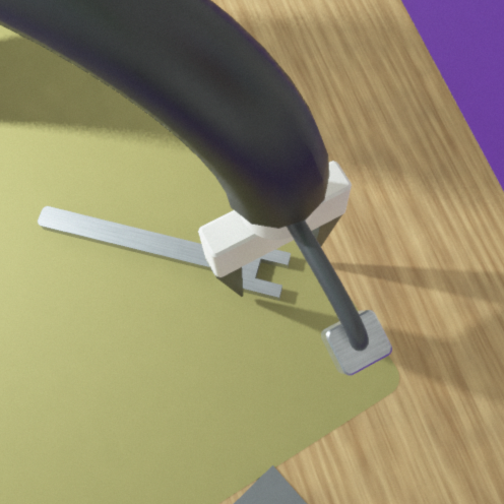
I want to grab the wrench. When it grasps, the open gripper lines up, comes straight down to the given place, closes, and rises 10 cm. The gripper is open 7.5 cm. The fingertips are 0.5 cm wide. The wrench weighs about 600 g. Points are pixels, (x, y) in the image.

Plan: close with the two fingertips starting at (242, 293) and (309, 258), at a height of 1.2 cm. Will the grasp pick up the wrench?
No.
